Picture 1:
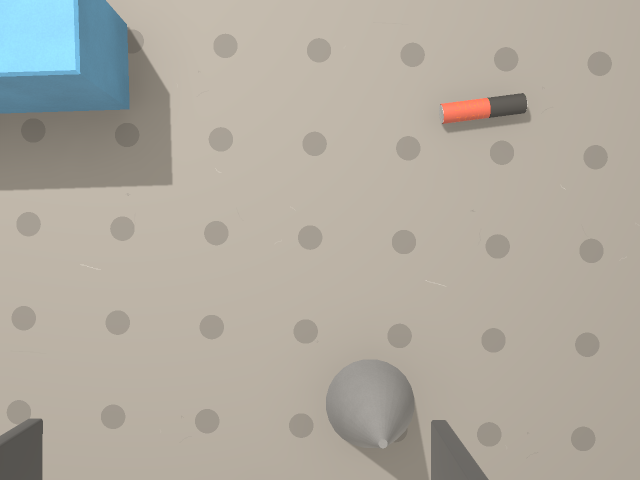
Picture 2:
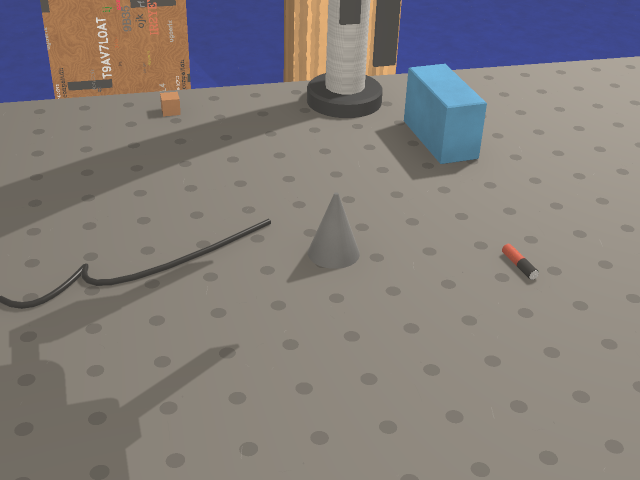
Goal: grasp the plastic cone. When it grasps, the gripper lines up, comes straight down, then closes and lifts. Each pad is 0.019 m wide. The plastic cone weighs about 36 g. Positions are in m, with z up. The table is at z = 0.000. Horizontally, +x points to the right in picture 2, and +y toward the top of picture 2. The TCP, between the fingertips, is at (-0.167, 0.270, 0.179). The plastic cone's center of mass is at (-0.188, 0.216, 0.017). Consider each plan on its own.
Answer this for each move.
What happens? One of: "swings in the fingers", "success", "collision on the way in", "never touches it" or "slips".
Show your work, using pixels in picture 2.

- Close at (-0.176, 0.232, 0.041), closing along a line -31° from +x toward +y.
Open fingertips: (306, 191) and (393, 220)
Their height above the table: 0.041 m
Way in: clear.
Between the pads: nothing. They close 0.002 m to the side of it.
Answer: never touches it

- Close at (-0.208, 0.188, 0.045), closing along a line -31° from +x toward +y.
Open fingertips: (268, 213) and (358, 245)
Their height above the table: 0.045 m
Way in: clear.
Between the pads: nothing. They close 0.017 m to the side of it.
Answer: never touches it
